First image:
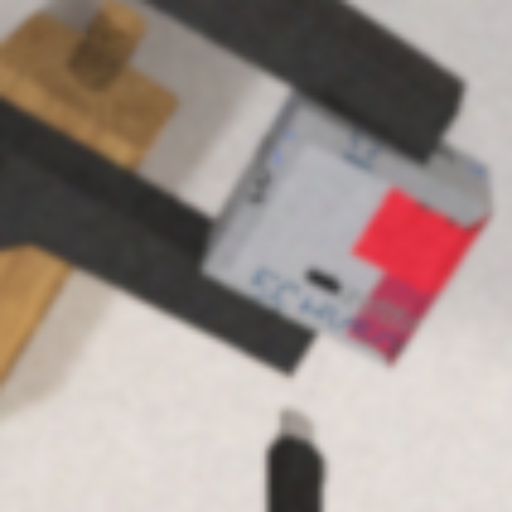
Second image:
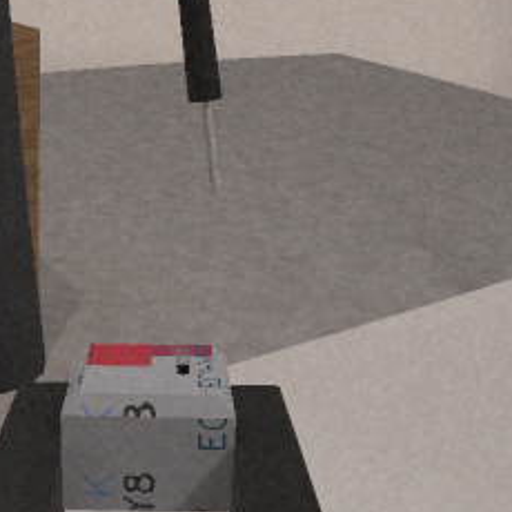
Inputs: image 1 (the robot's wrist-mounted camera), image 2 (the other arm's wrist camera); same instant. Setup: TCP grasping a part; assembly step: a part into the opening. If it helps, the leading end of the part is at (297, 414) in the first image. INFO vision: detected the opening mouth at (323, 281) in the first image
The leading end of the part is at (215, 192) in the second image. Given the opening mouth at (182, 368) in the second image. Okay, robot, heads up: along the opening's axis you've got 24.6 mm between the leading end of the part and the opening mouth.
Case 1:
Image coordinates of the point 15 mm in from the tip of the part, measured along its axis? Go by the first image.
(295, 469)
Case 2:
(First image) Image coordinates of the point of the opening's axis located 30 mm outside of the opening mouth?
(313, 410)
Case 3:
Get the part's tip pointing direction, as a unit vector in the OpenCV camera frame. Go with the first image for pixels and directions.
[0.00, -0.33, 0.94]
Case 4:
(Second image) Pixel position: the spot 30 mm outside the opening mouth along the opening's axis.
(187, 151)
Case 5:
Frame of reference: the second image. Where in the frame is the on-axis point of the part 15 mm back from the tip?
(202, 79)
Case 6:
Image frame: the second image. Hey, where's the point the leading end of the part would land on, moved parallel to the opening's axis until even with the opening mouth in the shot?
(210, 369)
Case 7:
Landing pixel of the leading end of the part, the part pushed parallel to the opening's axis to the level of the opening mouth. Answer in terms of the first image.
(307, 308)
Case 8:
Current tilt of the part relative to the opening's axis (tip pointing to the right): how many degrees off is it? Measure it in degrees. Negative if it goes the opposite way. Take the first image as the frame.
-1
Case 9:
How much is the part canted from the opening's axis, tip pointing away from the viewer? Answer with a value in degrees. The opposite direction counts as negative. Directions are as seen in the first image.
8
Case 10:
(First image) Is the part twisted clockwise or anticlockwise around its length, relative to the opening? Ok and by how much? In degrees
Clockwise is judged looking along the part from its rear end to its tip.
Hard to tell from this view: somewhere between 13 degrees clockwise and 19 degrees anticlockwise. I'd look again from closer, or from another side.
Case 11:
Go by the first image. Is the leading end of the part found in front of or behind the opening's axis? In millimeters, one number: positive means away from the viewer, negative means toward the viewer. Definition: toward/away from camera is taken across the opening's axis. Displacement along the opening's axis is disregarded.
3
